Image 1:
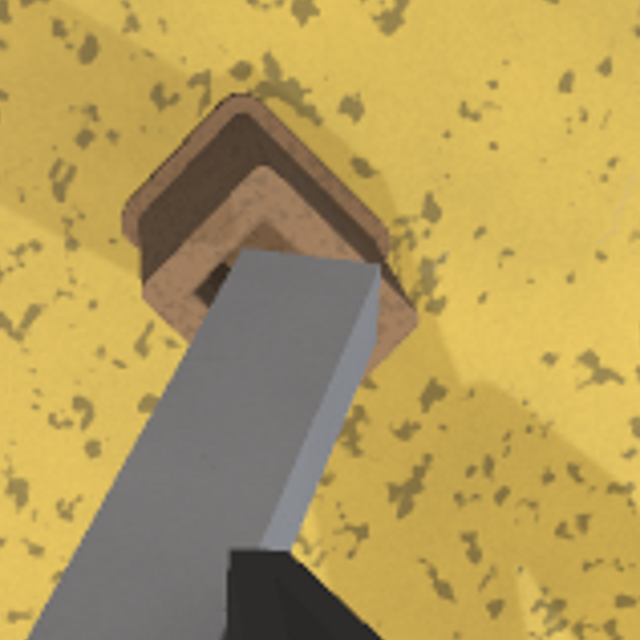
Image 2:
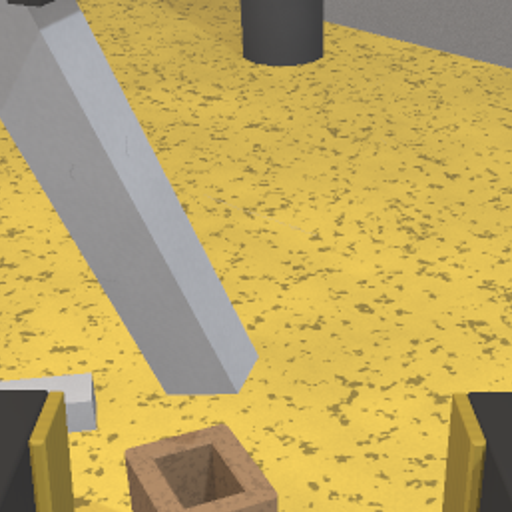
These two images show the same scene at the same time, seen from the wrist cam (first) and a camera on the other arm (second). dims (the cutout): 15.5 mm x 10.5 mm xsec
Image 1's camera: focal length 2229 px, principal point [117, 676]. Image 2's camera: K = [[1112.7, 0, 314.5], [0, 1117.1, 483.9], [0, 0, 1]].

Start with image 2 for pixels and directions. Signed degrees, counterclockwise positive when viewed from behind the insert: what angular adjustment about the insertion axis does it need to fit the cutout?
-42
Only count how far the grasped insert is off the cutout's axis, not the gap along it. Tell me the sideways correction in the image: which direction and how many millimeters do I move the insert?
Left, 3.6 mm
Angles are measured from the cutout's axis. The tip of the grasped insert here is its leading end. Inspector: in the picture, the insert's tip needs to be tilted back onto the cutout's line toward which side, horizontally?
Left
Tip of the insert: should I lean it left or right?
Left.
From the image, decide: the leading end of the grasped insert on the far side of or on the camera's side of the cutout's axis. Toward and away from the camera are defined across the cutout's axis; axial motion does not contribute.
far side
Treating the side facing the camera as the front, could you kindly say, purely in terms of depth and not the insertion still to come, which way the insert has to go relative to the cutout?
Toward the front
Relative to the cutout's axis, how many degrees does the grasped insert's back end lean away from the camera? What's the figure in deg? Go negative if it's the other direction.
-5
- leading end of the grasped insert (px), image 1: [309, 296]
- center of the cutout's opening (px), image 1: [280, 306]
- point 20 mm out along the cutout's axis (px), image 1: [294, 350]
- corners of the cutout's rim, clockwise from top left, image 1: [263, 219], [367, 321], [297, 391], [193, 292]
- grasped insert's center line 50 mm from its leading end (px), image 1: [182, 563]
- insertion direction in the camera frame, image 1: [0.00, -0.36, 0.93]
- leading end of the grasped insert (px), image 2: [212, 376]
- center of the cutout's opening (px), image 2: [198, 472]
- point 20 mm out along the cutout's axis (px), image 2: [189, 368]
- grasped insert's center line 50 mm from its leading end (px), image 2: [55, 93]
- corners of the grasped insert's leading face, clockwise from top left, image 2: [189, 359], [258, 356], [237, 394], [167, 395]
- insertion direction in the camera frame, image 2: [0.01, 0.80, 0.60]
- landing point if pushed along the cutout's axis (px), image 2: [219, 460]
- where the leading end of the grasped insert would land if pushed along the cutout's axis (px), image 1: [297, 264]
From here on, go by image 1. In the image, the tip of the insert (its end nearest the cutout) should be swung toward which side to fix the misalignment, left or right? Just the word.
left
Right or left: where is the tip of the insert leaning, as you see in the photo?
right
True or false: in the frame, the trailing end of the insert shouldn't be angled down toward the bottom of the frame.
True
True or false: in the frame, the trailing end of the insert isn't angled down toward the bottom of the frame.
False
